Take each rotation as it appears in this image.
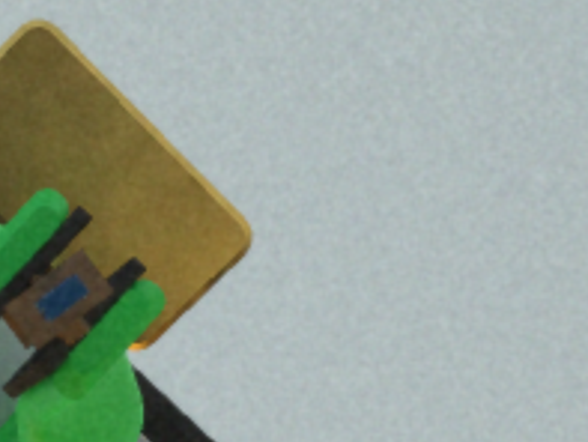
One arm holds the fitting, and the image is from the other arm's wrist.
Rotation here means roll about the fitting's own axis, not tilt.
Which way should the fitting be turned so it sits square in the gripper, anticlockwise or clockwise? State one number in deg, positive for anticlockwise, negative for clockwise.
10
